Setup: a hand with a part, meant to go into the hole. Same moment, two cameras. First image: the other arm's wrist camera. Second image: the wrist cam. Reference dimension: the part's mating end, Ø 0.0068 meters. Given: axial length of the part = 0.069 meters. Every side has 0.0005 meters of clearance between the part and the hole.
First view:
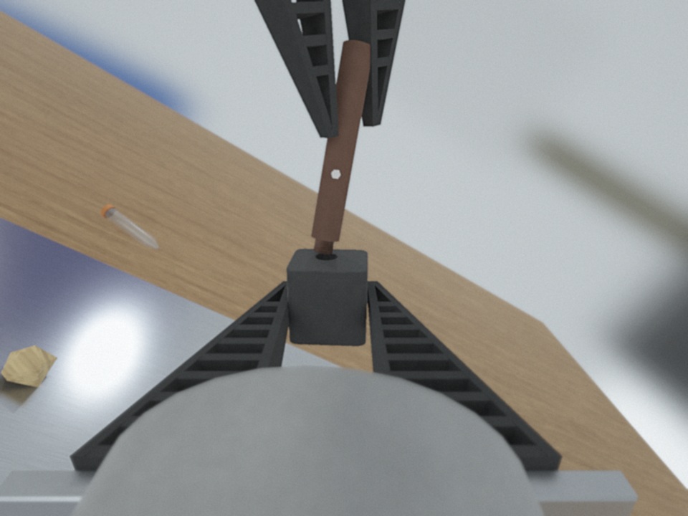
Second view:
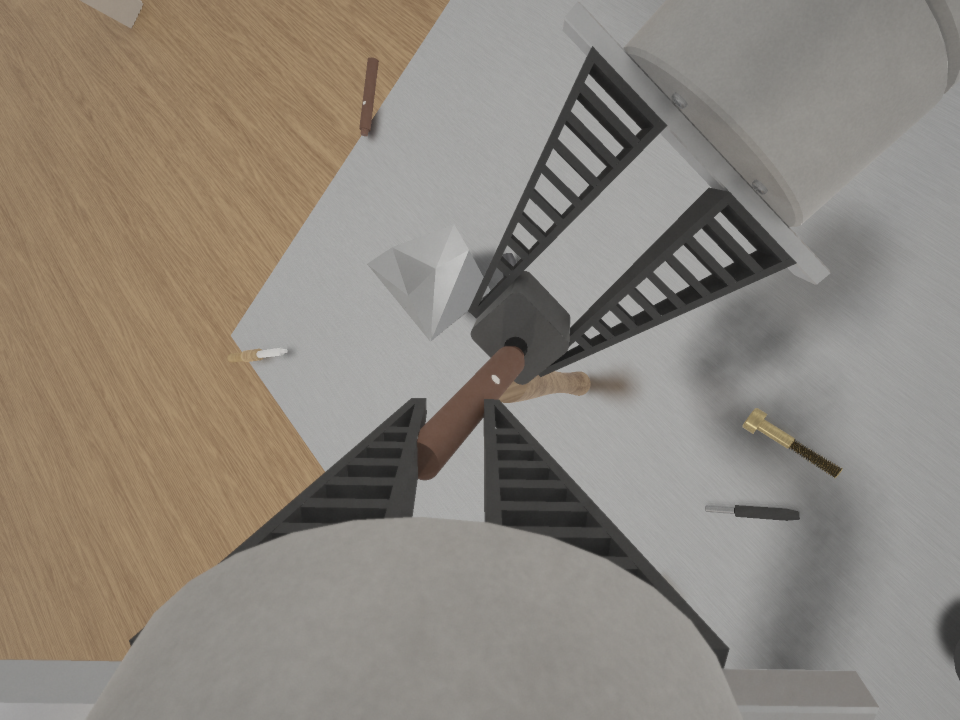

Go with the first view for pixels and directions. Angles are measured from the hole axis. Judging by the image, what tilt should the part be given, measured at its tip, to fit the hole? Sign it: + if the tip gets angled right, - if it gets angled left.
10.2°
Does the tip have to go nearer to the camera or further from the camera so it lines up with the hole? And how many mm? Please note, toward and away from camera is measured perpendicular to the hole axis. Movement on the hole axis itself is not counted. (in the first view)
Nearer, 1.9 mm
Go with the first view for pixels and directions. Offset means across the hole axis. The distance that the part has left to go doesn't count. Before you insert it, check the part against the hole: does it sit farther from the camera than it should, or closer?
Farther
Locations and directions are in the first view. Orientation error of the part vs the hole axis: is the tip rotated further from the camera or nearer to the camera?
Nearer
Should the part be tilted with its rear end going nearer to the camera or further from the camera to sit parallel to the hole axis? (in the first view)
Nearer
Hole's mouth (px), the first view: (326, 256)
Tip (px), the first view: (322, 251)
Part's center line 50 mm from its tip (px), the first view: (347, 106)
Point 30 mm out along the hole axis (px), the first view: (325, 170)
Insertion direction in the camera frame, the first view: [-0.01, 0.94, 0.33]
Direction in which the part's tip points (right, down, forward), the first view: [-0.18, 0.97, 0.19]
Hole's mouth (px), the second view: (515, 347)
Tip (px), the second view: (514, 355)
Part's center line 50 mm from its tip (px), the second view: (452, 424)
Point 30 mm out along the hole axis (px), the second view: (504, 387)
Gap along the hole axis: 1.1 mm
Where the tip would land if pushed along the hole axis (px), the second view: (514, 354)
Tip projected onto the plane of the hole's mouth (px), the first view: (322, 254)
